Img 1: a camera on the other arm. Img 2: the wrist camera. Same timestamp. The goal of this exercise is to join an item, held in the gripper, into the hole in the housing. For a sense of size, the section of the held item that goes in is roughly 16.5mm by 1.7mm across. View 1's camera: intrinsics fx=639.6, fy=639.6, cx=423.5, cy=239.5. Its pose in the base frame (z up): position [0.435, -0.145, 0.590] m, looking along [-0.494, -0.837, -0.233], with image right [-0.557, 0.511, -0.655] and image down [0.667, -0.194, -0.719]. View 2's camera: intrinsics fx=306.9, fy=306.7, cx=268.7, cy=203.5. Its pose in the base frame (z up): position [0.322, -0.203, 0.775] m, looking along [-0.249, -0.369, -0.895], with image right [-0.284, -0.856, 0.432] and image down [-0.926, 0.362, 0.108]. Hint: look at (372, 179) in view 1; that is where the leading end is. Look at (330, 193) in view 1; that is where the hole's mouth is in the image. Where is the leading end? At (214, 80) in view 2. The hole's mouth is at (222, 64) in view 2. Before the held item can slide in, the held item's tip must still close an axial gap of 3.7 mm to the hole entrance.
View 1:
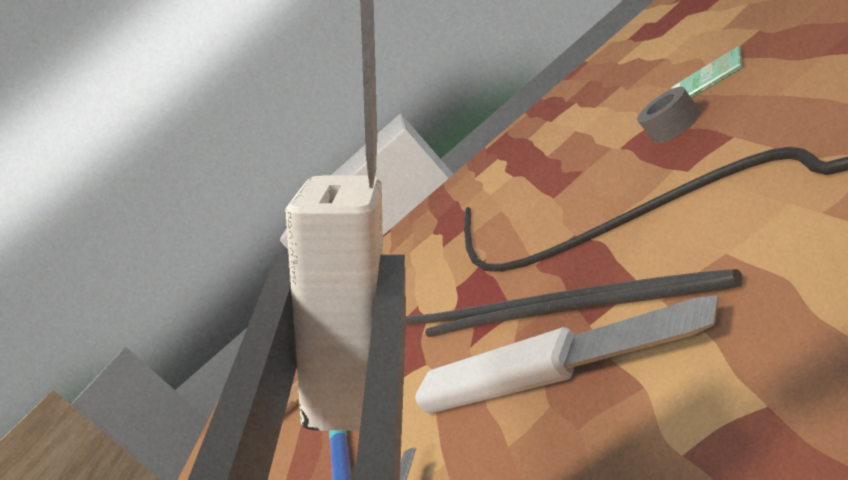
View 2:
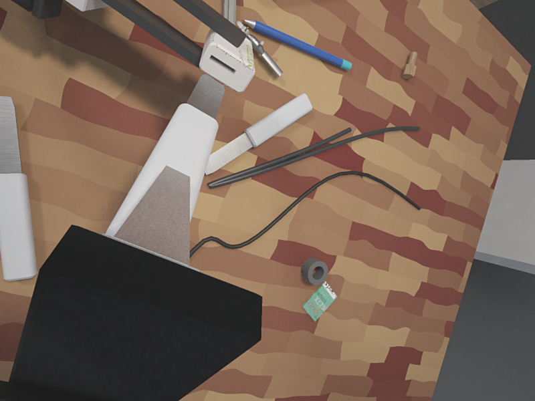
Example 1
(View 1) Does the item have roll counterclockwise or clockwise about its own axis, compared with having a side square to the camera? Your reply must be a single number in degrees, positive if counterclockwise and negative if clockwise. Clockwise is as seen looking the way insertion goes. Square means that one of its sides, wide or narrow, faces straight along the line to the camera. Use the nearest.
-4
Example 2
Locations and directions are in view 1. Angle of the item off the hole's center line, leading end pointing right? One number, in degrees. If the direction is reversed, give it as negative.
0
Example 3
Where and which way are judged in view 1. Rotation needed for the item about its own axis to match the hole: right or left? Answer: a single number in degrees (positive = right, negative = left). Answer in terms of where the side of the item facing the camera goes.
-1
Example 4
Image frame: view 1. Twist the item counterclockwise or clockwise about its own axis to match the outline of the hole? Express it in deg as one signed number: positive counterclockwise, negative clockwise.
-1
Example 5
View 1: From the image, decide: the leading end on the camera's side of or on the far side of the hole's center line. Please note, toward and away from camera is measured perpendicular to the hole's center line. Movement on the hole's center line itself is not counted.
camera's side
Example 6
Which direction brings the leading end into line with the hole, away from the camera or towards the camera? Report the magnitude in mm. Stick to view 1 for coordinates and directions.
away, 1.6 mm
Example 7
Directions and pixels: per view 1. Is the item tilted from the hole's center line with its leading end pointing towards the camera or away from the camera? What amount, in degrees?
away, 6°
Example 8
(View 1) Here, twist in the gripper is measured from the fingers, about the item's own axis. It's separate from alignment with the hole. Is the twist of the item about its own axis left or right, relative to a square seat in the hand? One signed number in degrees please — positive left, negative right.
0
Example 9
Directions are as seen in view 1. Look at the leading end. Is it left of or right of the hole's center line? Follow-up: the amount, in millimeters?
right, 10.2 mm
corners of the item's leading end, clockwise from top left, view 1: (372, 170), (376, 170), (373, 188), (369, 188)
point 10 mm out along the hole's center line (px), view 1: (328, 152)
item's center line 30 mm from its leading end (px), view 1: (368, 48)
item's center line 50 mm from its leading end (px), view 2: (200, 112)
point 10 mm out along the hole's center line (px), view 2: (222, 70)
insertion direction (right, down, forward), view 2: [-0.08, -0.68, 0.73]
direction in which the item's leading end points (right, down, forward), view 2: [0.01, -0.65, 0.76]
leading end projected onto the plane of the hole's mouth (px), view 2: (214, 78)
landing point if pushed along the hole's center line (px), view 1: (373, 194)
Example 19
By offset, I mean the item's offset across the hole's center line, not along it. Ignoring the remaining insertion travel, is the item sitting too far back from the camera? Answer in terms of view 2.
Yes.
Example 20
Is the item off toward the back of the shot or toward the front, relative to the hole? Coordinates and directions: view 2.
Toward the back
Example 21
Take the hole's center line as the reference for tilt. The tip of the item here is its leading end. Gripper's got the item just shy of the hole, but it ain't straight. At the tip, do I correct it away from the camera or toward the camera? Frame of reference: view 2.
Toward
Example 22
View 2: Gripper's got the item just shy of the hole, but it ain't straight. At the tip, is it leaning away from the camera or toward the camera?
Away
